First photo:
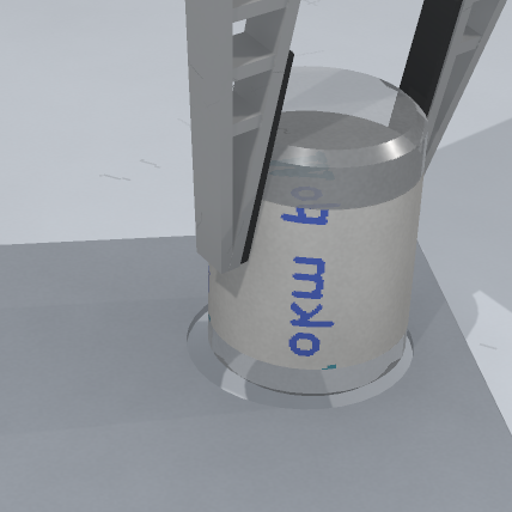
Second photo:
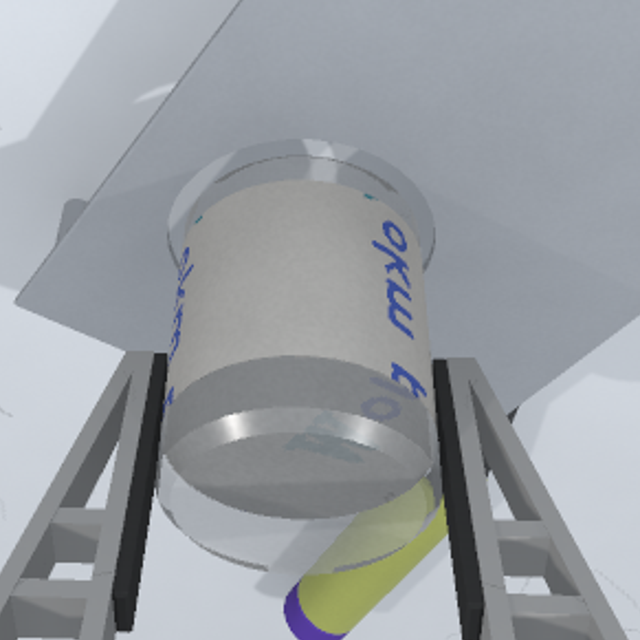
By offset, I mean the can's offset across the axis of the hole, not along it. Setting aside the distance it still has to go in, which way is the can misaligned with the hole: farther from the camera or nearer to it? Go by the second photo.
Nearer
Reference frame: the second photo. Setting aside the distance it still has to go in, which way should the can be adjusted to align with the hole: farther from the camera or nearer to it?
Farther
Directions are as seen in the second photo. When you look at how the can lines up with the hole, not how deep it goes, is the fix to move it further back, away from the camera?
Yes
